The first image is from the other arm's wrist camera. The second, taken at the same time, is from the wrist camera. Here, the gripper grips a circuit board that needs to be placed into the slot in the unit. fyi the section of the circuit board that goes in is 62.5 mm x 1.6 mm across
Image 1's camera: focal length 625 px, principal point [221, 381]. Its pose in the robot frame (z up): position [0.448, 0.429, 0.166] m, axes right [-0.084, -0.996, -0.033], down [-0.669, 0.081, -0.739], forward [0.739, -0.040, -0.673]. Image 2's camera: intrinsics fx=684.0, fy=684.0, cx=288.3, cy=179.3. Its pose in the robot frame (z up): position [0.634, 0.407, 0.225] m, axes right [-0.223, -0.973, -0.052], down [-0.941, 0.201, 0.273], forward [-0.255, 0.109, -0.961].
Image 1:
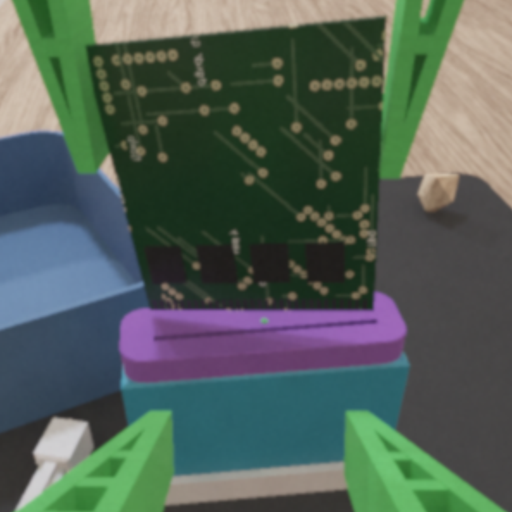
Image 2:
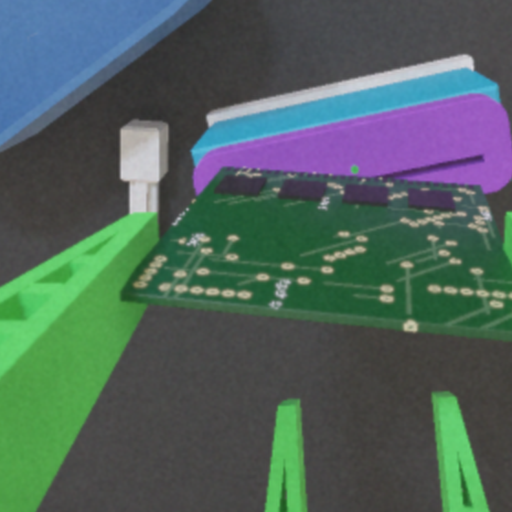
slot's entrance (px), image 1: [266, 329]
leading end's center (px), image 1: [258, 309]
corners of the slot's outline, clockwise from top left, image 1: [155, 336], [374, 319], [376, 323], [155, 340]
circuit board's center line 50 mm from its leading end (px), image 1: [237, 129]
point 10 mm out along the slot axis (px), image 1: [266, 300]
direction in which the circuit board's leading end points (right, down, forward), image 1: [0.13, 0.72, 0.68]
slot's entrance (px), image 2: [357, 183]
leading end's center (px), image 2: [348, 178]
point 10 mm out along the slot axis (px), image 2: [359, 195]
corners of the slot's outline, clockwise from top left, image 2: [237, 204], [480, 154], [482, 162], [239, 211]
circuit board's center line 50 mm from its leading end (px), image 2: [330, 262]
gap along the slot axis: 0.005 m
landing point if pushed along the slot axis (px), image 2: [347, 173]
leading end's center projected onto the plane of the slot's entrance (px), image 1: [258, 323]
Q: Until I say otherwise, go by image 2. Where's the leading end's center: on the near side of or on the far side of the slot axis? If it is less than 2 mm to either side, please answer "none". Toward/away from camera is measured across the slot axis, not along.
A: near side
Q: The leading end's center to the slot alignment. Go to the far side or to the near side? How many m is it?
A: far side, 0.003 m
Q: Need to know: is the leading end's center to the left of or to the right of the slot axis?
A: left
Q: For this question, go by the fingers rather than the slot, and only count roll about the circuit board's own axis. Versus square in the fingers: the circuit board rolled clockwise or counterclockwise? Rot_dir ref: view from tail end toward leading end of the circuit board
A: clockwise
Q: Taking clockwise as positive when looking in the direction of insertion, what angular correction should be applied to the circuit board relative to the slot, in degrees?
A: -14.9°
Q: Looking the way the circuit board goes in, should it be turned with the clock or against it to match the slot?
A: Against it
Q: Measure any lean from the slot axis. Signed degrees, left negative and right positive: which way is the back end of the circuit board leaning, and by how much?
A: -5.6°
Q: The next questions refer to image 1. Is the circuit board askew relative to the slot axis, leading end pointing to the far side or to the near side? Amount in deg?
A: far side, 1.0°
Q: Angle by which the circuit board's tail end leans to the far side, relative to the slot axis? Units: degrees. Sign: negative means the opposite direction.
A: -1.0
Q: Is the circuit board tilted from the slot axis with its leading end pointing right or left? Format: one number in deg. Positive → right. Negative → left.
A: 5.6
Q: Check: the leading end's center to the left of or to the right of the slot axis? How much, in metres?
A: left, 0.002 m
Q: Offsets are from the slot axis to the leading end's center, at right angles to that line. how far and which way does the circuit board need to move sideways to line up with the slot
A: 2 mm right
